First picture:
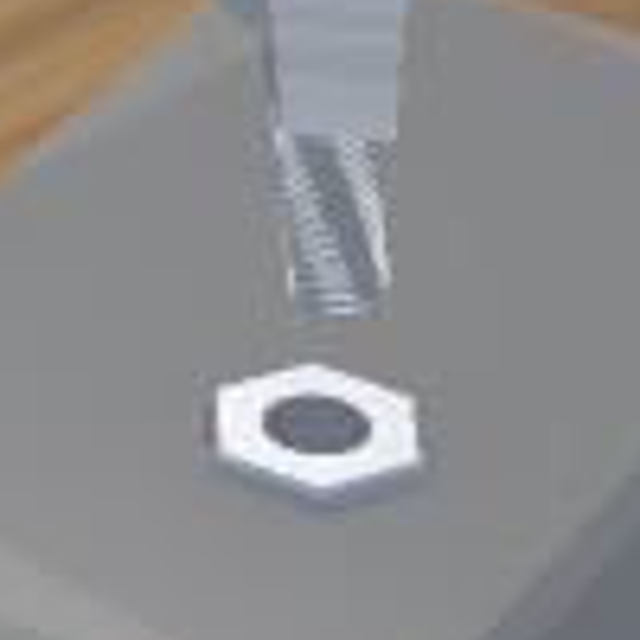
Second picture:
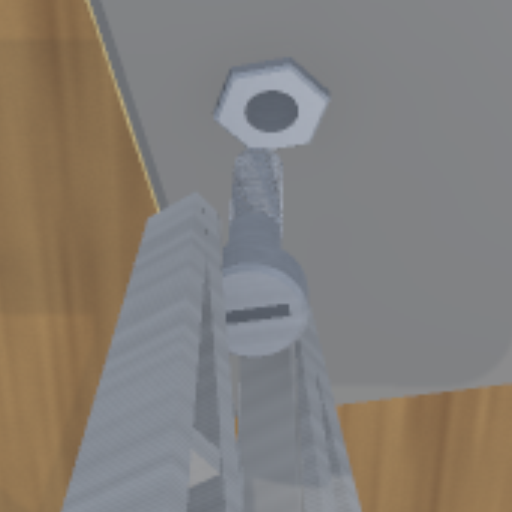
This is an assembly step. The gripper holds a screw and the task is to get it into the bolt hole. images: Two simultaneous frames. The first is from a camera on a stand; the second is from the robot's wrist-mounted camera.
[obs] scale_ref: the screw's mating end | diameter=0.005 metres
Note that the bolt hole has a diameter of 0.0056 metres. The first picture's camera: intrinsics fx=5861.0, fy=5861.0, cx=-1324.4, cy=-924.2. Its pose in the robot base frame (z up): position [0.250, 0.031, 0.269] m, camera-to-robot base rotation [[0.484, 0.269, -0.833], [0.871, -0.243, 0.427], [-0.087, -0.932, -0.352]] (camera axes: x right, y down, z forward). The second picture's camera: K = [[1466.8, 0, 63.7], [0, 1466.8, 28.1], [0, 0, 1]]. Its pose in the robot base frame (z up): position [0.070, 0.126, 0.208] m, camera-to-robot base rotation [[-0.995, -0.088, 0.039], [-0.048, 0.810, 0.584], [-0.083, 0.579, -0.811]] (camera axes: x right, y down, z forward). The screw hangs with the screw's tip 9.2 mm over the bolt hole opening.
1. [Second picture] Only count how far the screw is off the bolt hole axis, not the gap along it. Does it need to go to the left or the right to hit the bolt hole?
right
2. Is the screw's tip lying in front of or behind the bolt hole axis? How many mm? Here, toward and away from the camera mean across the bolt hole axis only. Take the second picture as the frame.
In front, 0.3 mm
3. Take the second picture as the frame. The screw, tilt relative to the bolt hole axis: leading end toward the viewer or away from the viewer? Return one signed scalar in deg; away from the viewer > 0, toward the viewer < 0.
12
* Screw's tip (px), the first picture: (339, 288)
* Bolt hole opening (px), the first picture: (316, 424)
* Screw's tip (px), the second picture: (258, 167)
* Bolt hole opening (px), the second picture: (271, 111)
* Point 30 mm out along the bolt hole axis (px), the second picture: (282, 325)
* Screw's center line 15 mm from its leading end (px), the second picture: (254, 248)
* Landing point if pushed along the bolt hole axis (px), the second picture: (256, 110)
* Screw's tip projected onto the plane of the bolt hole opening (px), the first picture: (337, 438)
